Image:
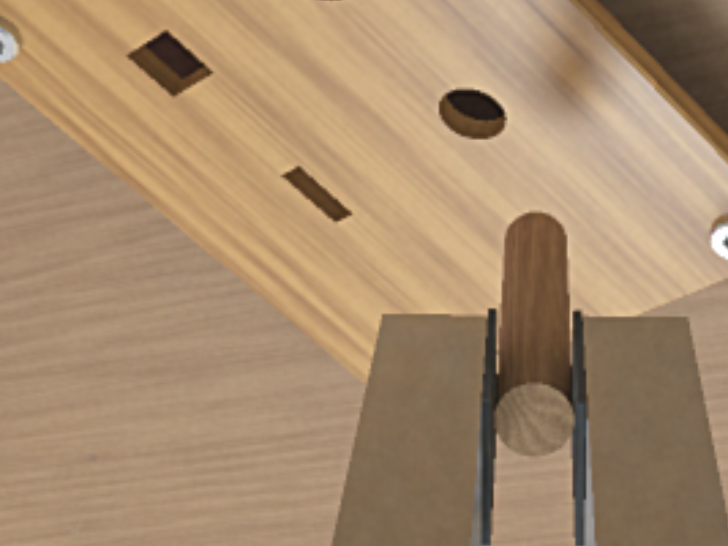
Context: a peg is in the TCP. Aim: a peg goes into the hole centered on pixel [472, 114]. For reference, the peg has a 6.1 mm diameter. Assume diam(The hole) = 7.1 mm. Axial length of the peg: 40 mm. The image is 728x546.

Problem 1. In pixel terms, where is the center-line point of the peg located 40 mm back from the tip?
[534, 417]
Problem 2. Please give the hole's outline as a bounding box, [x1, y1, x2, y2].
[438, 88, 506, 139]
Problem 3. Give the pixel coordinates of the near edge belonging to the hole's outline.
[479, 90]
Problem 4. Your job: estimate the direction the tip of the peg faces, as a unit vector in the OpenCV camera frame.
[0.00, -0.24, 0.97]
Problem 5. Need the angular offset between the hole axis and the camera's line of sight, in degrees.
46°
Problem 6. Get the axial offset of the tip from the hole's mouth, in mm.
12.1 mm
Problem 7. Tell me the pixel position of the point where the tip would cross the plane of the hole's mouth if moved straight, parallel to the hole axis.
[560, 154]
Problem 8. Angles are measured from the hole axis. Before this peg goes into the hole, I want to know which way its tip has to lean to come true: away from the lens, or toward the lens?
Toward the lens
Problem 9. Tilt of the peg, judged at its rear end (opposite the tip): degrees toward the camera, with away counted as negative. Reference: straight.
30°
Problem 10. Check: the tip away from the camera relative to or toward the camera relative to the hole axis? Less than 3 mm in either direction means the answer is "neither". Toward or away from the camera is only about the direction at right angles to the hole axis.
neither
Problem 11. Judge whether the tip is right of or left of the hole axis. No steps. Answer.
right
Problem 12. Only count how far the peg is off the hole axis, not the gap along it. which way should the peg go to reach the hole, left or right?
left
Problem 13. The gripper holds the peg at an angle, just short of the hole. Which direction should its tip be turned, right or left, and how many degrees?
Right, 4 degrees
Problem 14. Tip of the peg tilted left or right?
Left
